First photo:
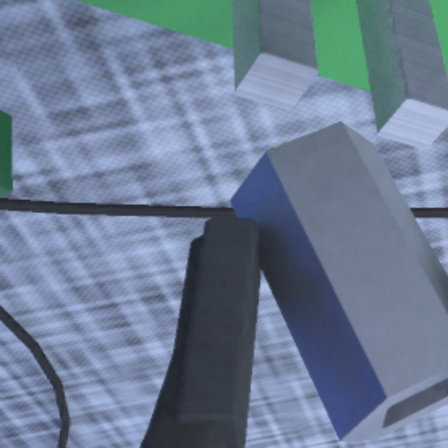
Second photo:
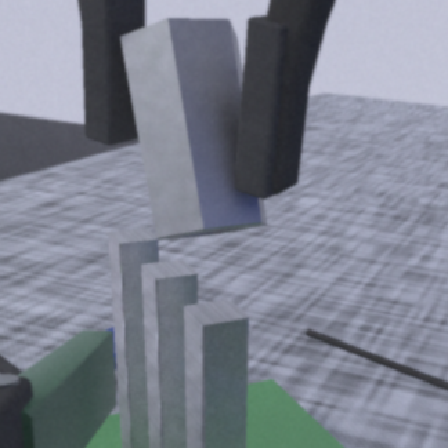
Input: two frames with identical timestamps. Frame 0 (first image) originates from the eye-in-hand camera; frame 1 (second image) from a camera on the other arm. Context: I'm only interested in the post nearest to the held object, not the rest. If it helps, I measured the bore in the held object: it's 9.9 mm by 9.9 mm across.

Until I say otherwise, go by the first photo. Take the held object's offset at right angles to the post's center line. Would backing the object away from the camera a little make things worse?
Yes
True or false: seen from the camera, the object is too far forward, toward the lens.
False
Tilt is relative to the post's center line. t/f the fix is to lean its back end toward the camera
true
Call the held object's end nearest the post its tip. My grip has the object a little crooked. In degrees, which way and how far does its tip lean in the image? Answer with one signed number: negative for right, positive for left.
20°
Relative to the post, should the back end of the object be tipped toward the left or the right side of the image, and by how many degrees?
Toward the left side, 20 degrees
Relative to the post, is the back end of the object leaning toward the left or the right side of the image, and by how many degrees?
Toward the right side, 20 degrees
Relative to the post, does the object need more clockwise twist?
Yes.
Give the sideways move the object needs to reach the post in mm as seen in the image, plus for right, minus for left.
-2.6 mm
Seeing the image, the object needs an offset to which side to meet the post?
The left
